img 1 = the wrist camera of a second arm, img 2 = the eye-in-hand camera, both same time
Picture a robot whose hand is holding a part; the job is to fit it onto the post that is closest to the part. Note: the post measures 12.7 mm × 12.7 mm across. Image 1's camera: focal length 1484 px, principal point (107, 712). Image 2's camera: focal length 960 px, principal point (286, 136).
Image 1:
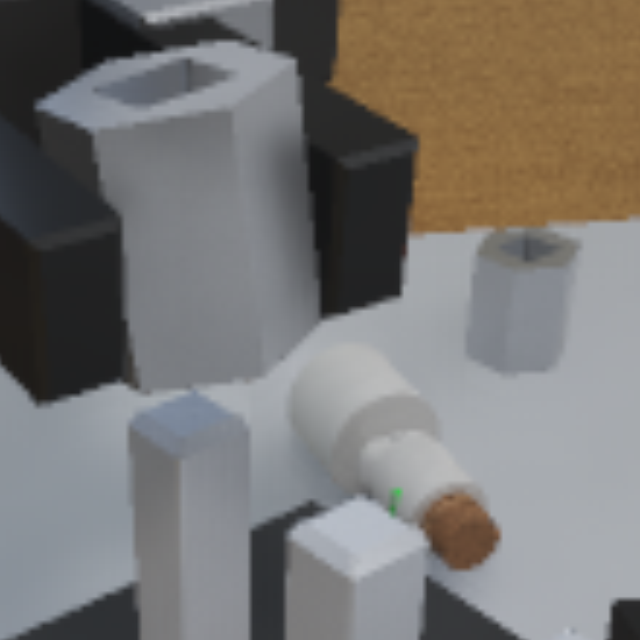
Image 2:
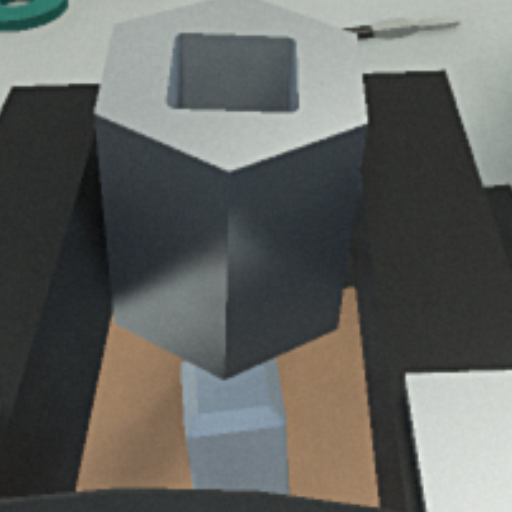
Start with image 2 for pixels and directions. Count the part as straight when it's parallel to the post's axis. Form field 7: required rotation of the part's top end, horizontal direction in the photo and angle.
Left, 4°
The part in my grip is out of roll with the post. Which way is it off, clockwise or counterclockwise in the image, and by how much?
Clockwise, by 7°.
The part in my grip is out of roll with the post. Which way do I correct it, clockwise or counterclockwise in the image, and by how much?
Counterclockwise, by 7°.
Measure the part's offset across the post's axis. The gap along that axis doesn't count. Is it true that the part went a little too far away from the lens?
Yes
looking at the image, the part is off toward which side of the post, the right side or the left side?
the right side
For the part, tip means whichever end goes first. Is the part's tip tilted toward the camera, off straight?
No.
